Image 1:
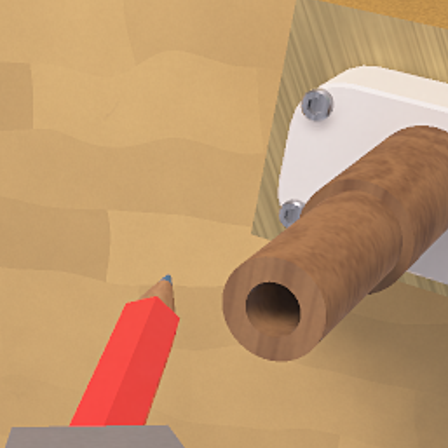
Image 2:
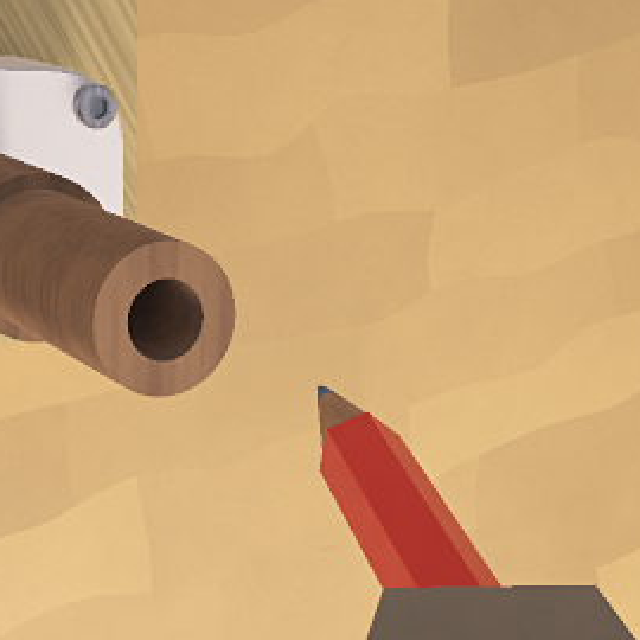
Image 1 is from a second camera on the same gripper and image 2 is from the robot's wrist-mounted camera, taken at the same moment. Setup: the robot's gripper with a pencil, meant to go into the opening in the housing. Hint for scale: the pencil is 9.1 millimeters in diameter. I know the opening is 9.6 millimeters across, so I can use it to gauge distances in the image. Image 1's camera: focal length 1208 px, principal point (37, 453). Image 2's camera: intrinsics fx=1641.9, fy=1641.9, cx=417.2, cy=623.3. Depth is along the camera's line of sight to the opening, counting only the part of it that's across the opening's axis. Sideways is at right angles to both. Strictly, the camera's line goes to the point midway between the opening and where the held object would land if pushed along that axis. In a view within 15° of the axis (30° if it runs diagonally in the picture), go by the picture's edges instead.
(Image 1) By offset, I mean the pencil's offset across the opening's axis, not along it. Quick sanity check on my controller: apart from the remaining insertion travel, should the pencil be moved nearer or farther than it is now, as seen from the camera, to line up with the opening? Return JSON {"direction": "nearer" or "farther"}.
{"direction": "nearer"}
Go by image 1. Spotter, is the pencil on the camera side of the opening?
No
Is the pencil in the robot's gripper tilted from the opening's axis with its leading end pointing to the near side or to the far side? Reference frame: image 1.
Far side
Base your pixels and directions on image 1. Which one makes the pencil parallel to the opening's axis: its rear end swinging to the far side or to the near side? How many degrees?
Far side, 15.5°
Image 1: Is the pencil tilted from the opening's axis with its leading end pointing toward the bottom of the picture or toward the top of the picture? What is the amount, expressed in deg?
Up, 12.4°
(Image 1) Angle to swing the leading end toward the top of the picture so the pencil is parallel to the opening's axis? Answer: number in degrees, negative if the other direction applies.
-12.4
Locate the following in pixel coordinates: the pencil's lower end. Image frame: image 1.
(168, 277)
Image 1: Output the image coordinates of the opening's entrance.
(272, 310)
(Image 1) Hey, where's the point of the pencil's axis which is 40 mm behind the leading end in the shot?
(124, 385)
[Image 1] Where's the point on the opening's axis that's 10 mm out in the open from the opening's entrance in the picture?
(246, 333)
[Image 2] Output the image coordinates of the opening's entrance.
(165, 320)
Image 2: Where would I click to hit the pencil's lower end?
(320, 388)
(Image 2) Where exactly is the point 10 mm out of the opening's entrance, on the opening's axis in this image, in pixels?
(206, 340)
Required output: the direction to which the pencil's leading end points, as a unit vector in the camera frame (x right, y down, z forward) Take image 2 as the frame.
[-0.25, -0.46, 0.85]
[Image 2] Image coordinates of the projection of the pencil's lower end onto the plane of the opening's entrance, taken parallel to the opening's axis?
(267, 362)
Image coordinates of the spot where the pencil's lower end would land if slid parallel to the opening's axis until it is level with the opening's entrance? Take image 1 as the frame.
(203, 251)
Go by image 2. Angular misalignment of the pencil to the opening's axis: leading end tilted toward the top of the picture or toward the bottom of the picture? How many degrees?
Up, 12.6°
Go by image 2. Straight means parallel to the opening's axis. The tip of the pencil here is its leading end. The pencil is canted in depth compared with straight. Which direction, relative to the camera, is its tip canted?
Away from the camera
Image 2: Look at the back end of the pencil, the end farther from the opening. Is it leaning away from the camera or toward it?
Toward it
